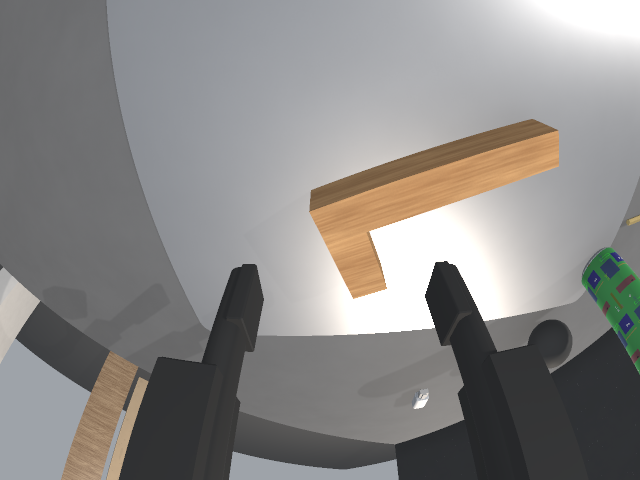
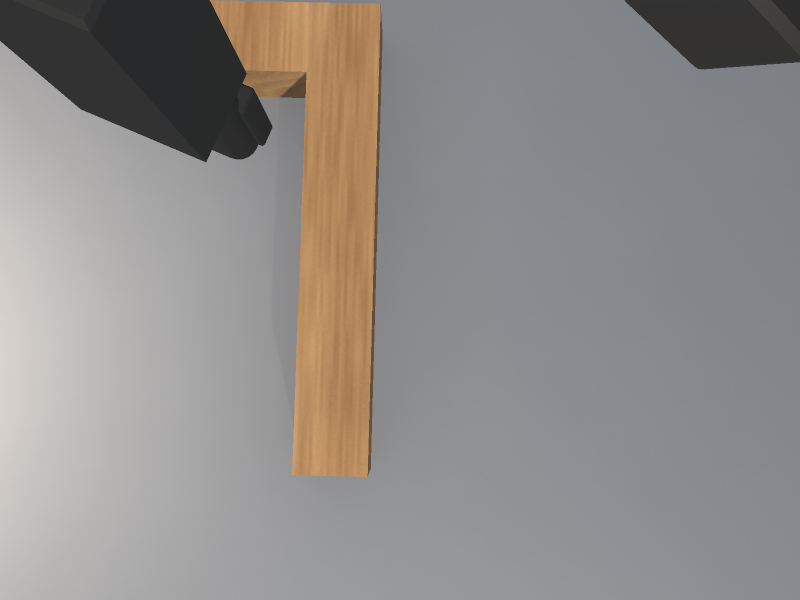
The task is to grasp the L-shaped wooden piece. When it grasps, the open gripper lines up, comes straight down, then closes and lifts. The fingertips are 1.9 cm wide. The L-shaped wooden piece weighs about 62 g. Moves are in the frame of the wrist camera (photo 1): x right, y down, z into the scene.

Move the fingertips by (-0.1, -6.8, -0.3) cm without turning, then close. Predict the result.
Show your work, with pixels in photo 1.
Open fingertips: (259, 130) and (424, 131)
Their height above the table: 1.8 cm
Way in: clear.
Between the pads: nothing. They close 0.8 cm to the side of it.
Answer: The fingers miss it, and close on air.

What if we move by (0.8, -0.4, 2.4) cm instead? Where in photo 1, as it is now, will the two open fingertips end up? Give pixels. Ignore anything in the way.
(285, 268) and (426, 266)

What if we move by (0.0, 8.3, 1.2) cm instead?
(273, 420) and (407, 416)

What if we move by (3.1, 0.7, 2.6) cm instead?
(329, 288) and (460, 283)

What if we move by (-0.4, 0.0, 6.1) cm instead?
(273, 268) and (388, 267)

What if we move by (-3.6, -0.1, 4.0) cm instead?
(217, 270) and (344, 270)

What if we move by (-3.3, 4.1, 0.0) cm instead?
(200, 360) and (356, 366)

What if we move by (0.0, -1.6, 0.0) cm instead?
(260, 247) and (430, 245)
